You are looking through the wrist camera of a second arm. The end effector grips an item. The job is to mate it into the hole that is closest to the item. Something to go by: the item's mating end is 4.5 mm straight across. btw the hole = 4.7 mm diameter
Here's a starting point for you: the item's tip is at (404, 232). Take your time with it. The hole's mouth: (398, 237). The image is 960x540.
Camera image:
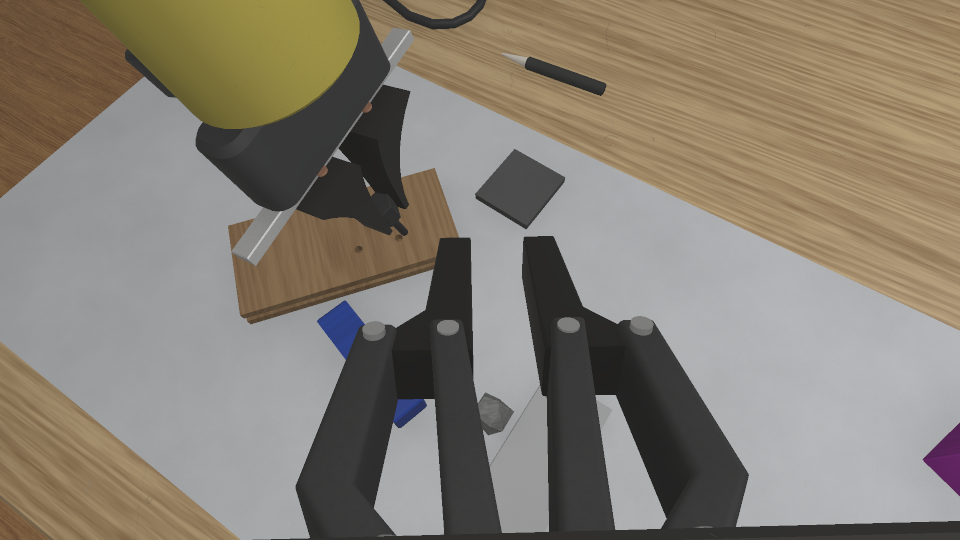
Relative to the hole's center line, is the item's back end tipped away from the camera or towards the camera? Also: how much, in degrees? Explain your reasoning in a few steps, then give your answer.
Tip at (404, 232)
30 mm back along its center line: (387, 214)
If it were straight, that would be at (395, 203)
The difference has a component of 6.8 px towards the camera
At about 1.62 px/mm, that's 6.8 / 1.62 = 4.2 mm
Its back end leans asin(4.2 / 30) = 8° that way, so its tip points away from the camera
=> towards, 8°

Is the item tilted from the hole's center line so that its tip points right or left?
right

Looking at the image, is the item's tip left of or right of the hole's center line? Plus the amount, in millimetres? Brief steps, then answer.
Tip at (404, 232), hole at (398, 237)
Gap along the axis ≈ 1.8 mm
Pushed straight in, it lands at (404, 233)
Its miss has a component of 7.3 px right
Scale that way ≈ 1.76 px/mm
Offset = 7.3 / 1.76 = 4.1 mm
=> right, 4.1 mm

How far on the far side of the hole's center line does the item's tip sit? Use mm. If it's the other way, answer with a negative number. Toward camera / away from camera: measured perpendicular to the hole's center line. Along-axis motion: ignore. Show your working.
Tip at (404, 232), hole at (398, 237)
Gap along the axis ≈ 1.8 mm
Pushed straight in, it lands at (404, 233)
Its miss has a component of 2.2 px away from the camera
Scale that way ≈ 1.51 px/mm
Offset = 2.2 / 1.51 = 1.5 mm
=> 1.5

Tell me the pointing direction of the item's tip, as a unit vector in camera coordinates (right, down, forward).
[0.16, 0.24, 0.96]

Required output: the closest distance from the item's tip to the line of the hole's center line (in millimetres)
4.4 mm
